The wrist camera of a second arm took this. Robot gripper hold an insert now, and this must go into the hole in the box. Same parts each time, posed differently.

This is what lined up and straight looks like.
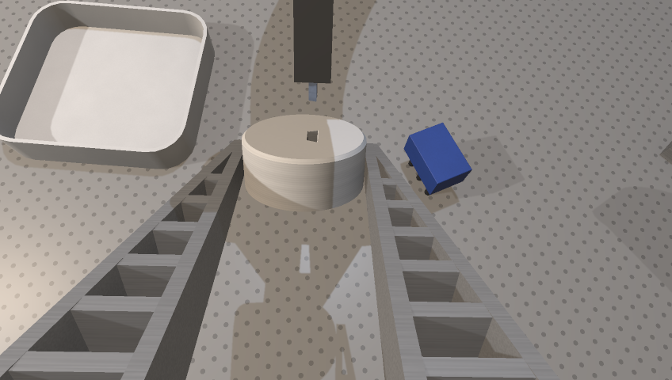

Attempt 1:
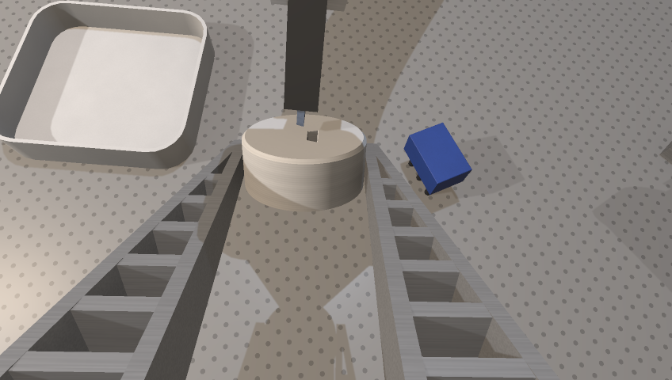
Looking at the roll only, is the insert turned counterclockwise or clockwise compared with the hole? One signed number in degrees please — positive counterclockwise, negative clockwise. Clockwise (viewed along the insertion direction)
0.0

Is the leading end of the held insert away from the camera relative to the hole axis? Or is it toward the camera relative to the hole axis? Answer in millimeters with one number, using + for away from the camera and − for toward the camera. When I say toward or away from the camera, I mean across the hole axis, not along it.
5.0

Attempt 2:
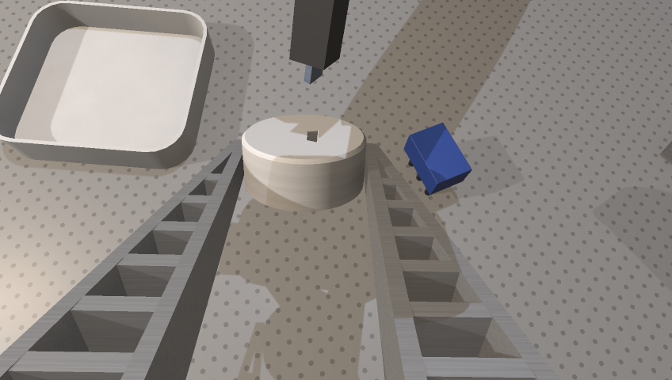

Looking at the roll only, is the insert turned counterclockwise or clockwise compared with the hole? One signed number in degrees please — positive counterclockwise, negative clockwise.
-22.0

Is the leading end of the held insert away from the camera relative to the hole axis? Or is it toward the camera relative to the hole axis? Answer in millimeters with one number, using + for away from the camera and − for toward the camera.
-2.0

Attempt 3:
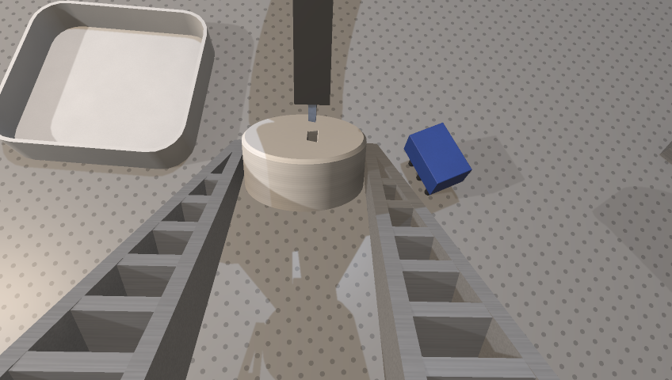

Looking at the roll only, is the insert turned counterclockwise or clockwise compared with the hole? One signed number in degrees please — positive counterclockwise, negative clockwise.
0.0

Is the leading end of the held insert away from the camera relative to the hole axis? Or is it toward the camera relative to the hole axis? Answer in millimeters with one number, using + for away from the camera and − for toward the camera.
-0.2

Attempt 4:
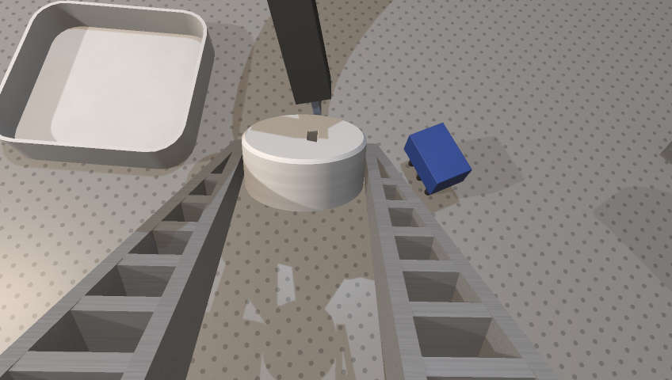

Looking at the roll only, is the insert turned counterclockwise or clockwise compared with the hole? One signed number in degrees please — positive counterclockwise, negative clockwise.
-0.7

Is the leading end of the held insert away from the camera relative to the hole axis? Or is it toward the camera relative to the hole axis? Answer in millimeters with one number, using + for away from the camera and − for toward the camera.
-0.1

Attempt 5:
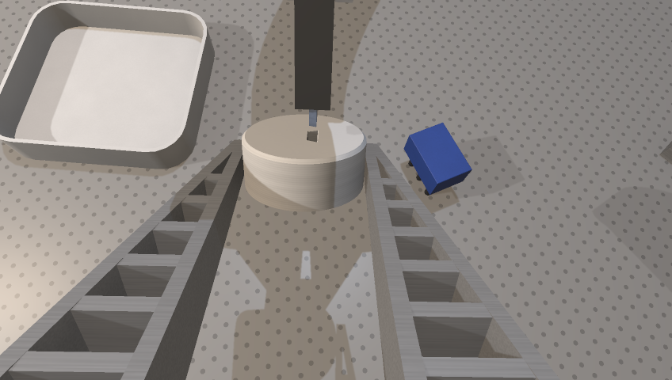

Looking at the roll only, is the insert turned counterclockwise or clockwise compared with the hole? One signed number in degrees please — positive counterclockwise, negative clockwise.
0.0

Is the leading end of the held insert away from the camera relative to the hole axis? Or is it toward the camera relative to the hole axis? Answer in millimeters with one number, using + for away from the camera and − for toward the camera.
-0.1

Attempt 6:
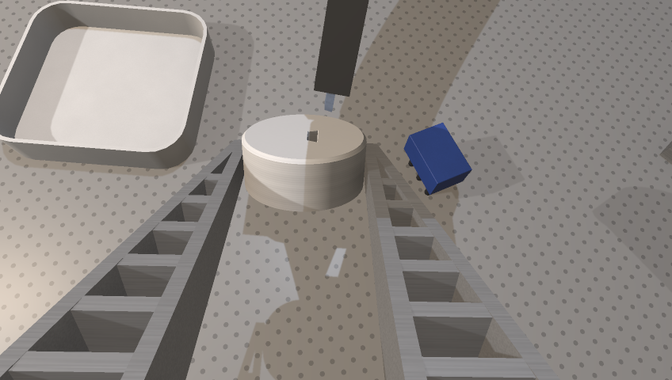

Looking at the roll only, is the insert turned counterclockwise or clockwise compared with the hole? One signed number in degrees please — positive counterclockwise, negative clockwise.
0.0

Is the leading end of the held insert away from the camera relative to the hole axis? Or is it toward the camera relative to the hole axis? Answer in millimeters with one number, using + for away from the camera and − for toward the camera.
-0.2

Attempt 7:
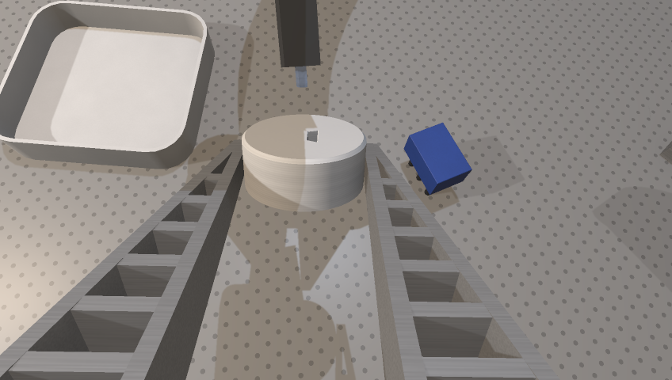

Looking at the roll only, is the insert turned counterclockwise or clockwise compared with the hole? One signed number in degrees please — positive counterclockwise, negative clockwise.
11.7

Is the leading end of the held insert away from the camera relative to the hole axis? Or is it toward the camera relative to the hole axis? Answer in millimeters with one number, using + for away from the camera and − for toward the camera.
1.8
